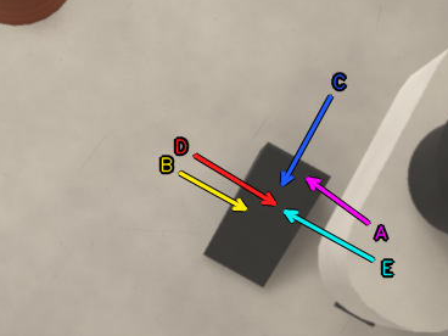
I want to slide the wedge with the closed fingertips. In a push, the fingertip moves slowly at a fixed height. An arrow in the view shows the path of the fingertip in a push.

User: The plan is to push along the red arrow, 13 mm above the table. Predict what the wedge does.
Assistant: It slides along with almost no turn.
